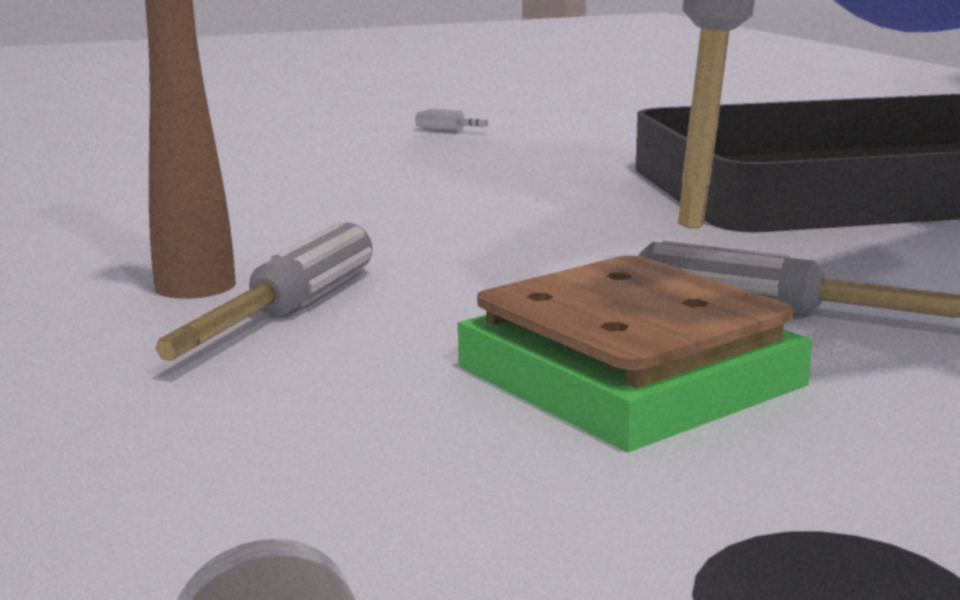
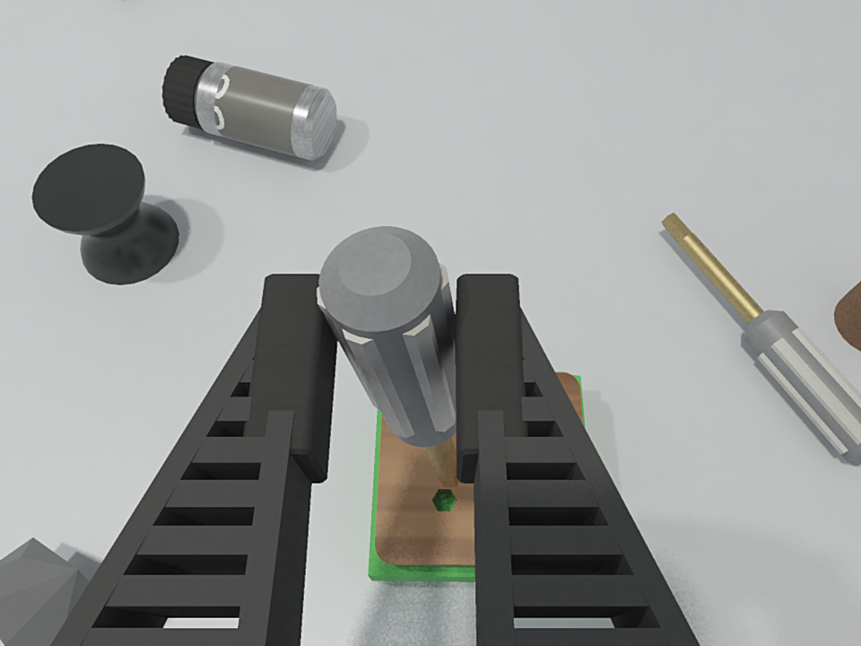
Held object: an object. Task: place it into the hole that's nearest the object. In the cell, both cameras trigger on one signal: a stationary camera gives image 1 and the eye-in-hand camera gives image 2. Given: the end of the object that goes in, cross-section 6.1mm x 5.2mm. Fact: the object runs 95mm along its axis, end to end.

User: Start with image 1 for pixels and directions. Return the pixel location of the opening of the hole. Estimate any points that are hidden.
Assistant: (695,303)
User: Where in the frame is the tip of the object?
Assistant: (690,224)
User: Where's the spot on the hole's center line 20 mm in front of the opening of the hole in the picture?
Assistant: (699,219)
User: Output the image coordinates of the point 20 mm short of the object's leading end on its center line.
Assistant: (701,139)
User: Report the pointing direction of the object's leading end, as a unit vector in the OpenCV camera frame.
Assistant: [-0.05, 0.91, 0.41]
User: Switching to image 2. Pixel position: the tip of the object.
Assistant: (450,476)
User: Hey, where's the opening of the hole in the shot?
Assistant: (444,500)
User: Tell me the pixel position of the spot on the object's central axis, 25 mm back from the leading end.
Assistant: (438,445)
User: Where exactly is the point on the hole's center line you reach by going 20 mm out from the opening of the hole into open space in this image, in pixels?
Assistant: (444,481)
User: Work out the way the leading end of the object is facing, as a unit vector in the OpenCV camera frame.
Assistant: [0.10, 0.45, 0.89]
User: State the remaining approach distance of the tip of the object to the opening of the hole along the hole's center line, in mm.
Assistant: 19 mm
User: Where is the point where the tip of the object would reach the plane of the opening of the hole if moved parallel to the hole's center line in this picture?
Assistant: (449,494)
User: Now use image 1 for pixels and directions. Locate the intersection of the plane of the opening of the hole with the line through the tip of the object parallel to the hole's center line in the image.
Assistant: (687,302)
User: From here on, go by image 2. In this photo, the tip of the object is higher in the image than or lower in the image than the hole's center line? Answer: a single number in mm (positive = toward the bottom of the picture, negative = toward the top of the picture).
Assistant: -1
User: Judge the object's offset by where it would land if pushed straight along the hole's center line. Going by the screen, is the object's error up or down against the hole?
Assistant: The error is up on the screen.
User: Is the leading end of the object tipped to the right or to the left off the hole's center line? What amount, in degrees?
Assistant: 6° right
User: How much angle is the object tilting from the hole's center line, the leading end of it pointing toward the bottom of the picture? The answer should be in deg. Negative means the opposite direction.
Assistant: 0
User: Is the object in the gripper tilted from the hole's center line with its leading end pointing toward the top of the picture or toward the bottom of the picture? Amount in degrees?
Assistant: 0°
